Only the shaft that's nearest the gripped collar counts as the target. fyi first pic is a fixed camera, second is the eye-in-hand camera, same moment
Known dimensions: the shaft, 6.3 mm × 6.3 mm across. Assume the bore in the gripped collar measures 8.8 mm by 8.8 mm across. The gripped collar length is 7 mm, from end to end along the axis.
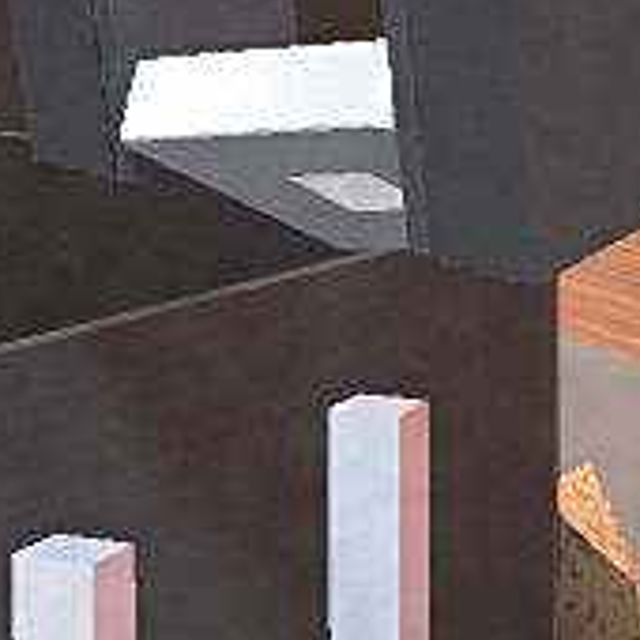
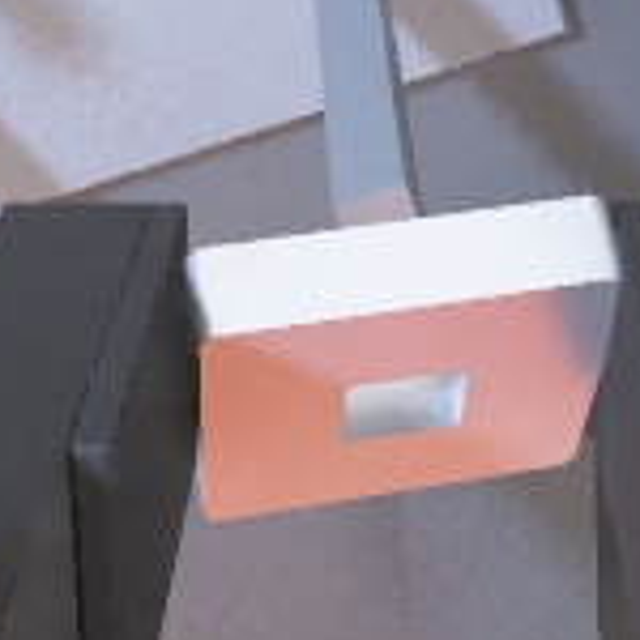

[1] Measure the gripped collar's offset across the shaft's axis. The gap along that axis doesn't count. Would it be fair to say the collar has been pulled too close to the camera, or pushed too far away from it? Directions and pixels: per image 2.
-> pulled
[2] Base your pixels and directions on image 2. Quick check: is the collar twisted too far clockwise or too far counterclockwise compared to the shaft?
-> clockwise
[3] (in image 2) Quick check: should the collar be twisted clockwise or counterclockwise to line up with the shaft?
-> counterclockwise
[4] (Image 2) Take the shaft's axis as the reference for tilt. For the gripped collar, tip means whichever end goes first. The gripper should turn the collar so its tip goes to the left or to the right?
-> So the tip goes to the right.
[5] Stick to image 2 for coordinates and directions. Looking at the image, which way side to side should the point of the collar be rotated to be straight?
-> Right
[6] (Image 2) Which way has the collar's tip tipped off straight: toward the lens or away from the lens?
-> Toward the lens, by 26°.
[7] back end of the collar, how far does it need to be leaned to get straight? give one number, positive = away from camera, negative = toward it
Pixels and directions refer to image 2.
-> -26°
